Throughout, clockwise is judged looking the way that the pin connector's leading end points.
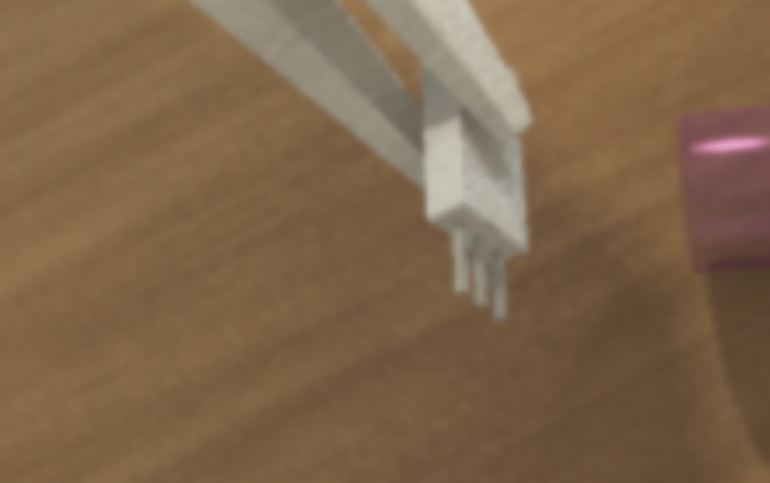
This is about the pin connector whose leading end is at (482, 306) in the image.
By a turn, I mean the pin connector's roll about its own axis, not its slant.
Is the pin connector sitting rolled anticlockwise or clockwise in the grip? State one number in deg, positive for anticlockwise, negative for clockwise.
+14

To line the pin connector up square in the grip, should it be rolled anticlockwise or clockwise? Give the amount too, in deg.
14 degrees clockwise

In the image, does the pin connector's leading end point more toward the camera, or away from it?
Toward
